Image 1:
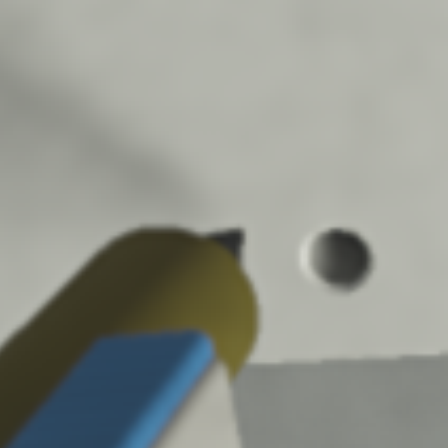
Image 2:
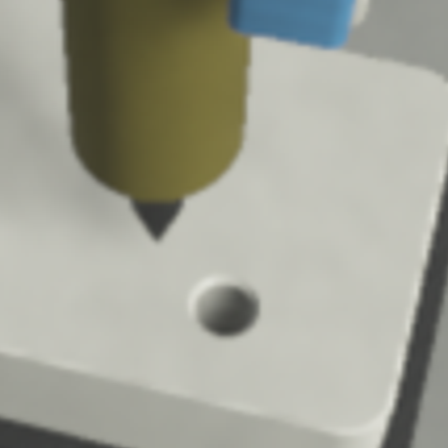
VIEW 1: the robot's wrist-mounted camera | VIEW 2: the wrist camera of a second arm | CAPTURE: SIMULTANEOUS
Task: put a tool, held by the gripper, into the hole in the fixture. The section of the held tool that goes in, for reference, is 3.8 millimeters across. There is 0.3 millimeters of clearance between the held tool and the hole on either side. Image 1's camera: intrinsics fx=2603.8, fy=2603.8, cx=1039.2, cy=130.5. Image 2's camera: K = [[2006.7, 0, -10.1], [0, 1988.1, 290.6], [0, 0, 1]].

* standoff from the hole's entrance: 1.9 mm
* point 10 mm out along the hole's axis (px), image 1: [303, 308]
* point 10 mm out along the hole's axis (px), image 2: [233, 242]
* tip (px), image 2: [157, 239]
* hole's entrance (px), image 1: [336, 259]
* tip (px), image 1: [240, 230]
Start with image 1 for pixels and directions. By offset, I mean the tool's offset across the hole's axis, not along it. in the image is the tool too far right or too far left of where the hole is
too far left
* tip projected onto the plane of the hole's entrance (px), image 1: [247, 221]
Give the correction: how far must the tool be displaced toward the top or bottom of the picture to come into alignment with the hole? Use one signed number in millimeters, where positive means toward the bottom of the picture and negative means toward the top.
+2.9 mm
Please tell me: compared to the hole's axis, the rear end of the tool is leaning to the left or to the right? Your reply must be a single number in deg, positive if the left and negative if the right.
2
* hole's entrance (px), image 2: [224, 306]
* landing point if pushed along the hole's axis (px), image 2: [156, 252]
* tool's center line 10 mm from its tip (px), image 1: [196, 280]
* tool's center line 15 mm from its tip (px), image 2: [157, 132]
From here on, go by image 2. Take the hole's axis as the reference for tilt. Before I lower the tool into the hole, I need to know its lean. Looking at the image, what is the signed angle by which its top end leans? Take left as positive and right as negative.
2°
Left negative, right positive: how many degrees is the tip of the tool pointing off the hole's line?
2°
